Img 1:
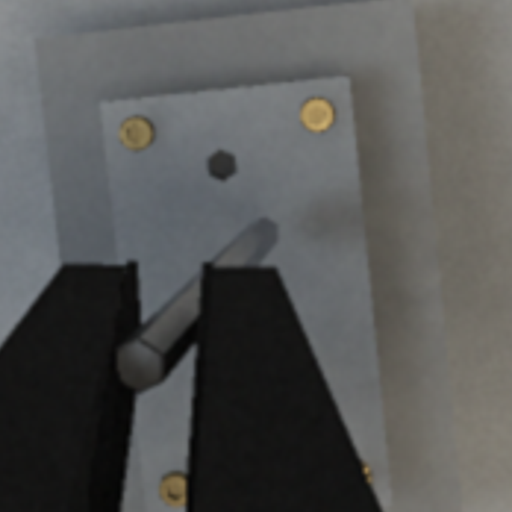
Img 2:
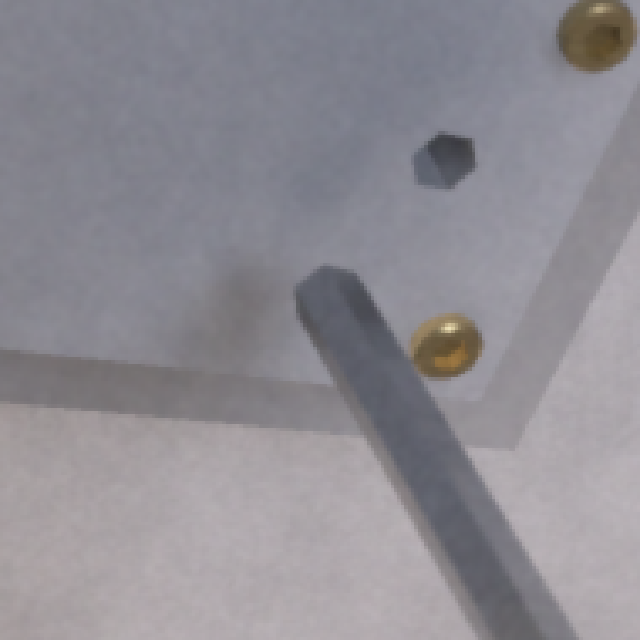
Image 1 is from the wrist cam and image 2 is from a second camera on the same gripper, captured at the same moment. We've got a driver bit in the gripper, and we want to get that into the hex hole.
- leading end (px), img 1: (264, 232)
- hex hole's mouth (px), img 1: (222, 165)
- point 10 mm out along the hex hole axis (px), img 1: (216, 171)
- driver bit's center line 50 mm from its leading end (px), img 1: (189, 312)
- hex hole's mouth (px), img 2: (444, 161)
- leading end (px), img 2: (325, 292)
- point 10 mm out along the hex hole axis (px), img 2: (489, 245)
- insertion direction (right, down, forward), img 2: [-0.41, -0.68, 0.61]
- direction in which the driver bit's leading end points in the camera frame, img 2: [-0.45, -0.59, 0.67]
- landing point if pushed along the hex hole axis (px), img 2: (289, 209)
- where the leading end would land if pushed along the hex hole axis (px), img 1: (267, 222)
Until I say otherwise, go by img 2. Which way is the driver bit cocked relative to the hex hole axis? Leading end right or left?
left
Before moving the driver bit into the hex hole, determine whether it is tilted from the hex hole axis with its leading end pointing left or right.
left
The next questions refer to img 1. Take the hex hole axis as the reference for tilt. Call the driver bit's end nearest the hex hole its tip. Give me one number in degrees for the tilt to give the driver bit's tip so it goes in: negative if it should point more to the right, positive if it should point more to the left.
+6°
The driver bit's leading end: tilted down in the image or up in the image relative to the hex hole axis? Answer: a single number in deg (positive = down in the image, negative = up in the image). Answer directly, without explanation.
-1
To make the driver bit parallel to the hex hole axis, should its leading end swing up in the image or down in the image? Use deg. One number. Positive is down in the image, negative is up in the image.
1
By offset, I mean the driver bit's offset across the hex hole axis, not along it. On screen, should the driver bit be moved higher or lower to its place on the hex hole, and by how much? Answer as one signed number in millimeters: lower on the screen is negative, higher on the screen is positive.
+9.0 mm
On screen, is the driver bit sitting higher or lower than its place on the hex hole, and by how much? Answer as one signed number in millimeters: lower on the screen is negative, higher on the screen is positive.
-9.0 mm
